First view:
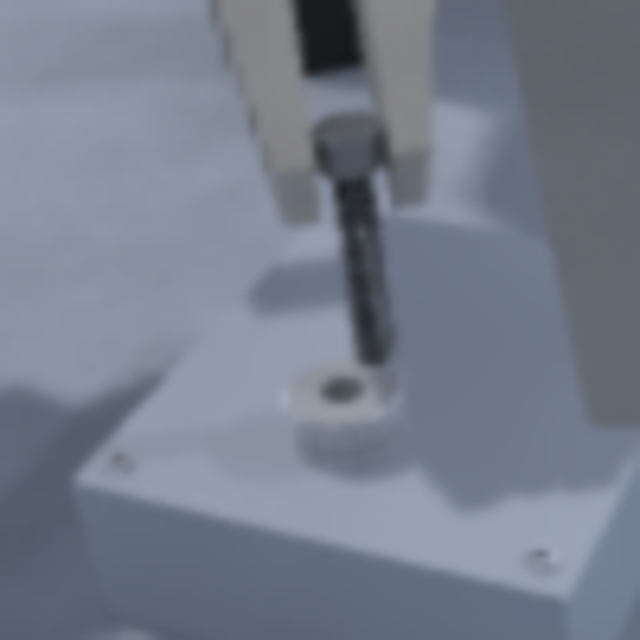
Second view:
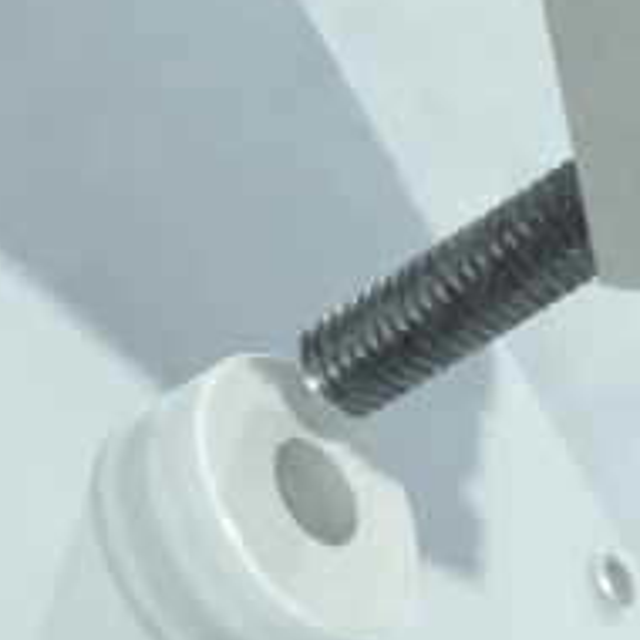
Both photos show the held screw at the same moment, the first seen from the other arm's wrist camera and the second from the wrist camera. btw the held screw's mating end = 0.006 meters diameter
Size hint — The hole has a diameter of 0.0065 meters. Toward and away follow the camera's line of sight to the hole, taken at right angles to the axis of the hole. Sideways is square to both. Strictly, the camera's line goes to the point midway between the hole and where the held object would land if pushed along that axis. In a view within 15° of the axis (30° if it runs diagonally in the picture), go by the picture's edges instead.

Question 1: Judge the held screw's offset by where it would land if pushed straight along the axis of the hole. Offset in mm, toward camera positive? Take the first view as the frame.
-2.7 mm
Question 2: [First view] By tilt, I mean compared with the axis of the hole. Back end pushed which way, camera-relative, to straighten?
Toward the camera.
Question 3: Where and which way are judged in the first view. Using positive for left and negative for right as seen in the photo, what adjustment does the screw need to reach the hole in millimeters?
+5.3 mm
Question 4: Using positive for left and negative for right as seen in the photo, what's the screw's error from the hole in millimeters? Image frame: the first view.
-5.3 mm
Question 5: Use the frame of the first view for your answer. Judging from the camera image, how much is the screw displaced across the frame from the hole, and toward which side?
5.3 mm toward the right
